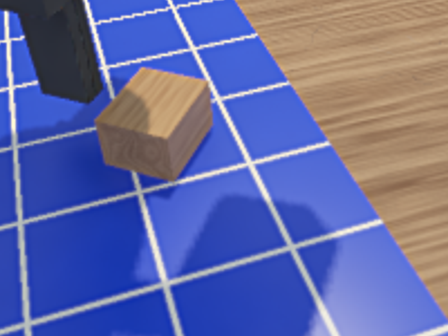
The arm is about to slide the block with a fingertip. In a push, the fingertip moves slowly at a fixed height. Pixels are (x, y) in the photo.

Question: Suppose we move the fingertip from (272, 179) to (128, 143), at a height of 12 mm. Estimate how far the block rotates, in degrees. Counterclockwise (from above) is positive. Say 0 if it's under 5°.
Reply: -50

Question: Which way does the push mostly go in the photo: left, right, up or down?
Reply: left
